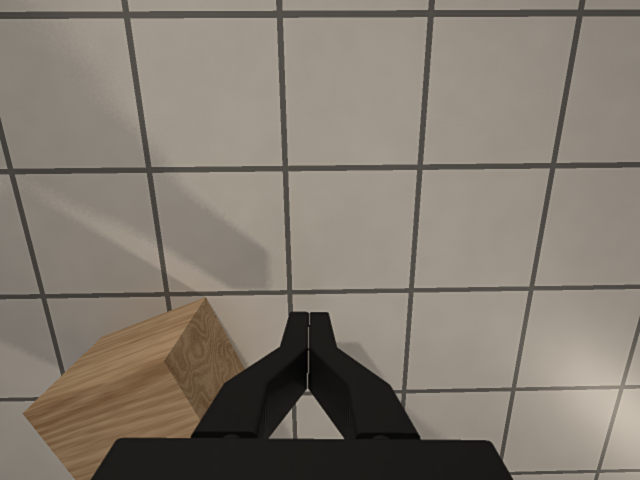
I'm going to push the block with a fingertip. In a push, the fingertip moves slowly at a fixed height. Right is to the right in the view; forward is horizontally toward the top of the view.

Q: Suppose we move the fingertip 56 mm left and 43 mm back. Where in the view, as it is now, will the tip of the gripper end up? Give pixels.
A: [190, 415]

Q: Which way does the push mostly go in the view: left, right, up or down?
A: left

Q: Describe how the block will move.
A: It slides, and turns clockwise by about 40° (seen from above).
